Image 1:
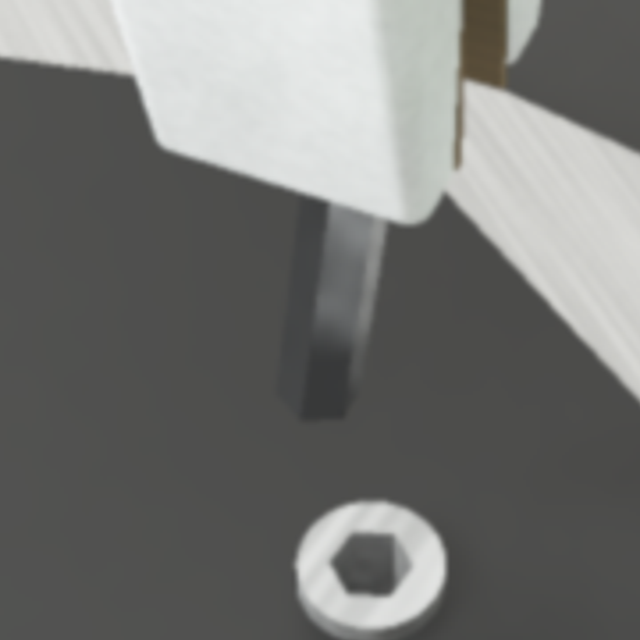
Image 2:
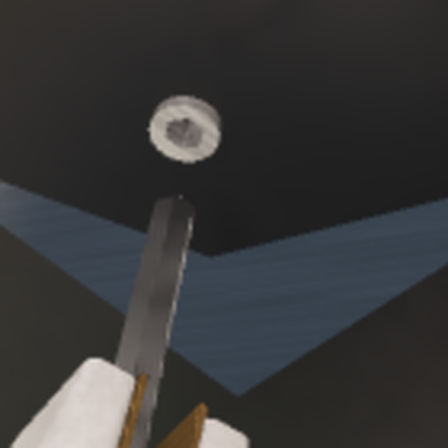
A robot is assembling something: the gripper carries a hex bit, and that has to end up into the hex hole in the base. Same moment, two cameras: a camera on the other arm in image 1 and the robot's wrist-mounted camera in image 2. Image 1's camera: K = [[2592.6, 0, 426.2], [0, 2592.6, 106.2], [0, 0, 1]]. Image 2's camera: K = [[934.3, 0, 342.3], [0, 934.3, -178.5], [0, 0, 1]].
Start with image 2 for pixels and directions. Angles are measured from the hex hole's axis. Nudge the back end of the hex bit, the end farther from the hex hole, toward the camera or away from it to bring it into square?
Toward the camera
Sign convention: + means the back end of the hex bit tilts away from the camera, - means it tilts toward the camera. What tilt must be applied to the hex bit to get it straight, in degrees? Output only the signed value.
-6
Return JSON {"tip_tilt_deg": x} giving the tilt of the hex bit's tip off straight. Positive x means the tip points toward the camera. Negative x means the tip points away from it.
{"tip_tilt_deg": 6}
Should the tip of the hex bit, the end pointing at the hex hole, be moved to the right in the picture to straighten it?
Yes
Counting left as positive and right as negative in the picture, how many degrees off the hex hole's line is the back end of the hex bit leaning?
-4°
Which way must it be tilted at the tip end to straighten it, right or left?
right
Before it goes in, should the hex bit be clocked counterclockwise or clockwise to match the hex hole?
clockwise
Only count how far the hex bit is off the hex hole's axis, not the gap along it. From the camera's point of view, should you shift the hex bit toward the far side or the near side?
The far side
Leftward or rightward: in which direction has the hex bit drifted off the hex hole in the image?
Rightward
